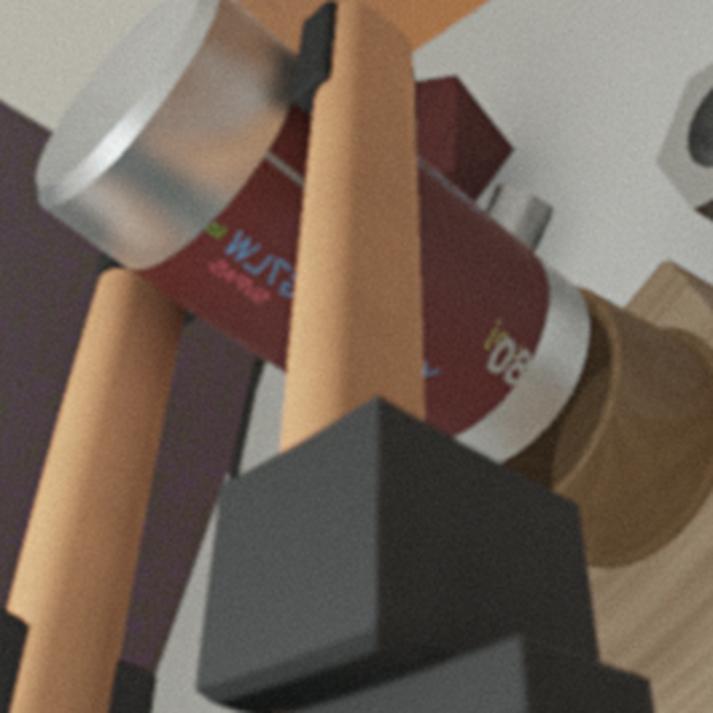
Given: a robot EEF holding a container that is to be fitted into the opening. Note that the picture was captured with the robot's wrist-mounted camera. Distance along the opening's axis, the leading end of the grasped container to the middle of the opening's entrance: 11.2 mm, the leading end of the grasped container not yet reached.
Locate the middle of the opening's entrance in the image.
[525, 400]
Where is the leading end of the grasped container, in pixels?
[502, 372]
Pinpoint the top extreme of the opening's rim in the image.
[571, 302]
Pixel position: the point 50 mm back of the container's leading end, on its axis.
[291, 220]
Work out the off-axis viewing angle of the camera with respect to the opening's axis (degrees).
55°
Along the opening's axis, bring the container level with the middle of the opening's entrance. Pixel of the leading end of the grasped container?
[549, 393]
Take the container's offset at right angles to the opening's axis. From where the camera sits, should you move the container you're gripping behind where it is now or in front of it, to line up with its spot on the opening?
Behind
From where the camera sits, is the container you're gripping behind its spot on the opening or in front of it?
In front
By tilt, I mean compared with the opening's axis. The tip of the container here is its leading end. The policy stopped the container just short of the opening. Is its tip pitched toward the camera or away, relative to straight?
Its tip is pitched away from the camera.
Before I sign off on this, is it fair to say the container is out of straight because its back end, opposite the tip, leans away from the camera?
No
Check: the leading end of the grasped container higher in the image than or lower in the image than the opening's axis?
higher
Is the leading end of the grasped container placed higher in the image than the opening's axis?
yes
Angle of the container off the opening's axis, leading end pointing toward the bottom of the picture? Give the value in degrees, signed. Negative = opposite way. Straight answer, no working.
7
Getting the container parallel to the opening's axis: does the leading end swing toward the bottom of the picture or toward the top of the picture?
up
